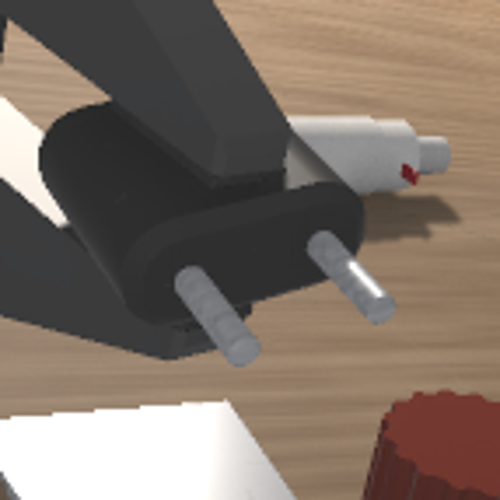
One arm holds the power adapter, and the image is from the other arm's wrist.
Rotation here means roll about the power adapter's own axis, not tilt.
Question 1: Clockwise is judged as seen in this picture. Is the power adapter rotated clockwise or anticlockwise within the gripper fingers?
Anticlockwise
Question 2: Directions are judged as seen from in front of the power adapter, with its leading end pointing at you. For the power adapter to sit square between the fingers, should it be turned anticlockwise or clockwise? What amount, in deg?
Clockwise, 15 deg
